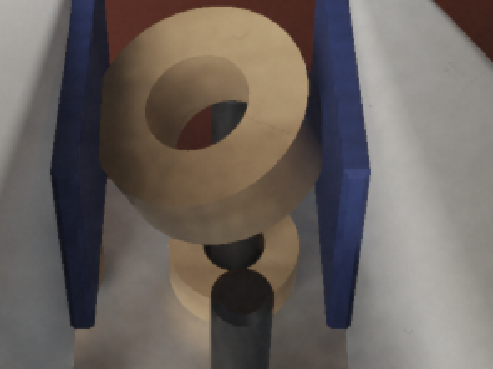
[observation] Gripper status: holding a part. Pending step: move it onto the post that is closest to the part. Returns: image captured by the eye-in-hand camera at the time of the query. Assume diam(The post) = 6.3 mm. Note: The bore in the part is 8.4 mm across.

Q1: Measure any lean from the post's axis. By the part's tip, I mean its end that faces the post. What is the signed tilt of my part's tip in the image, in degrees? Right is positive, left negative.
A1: 17°

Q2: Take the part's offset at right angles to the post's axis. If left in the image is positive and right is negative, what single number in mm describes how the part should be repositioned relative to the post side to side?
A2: -2.0 mm

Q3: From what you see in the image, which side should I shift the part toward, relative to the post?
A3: The right

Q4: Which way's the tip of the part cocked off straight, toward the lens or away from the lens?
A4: Away
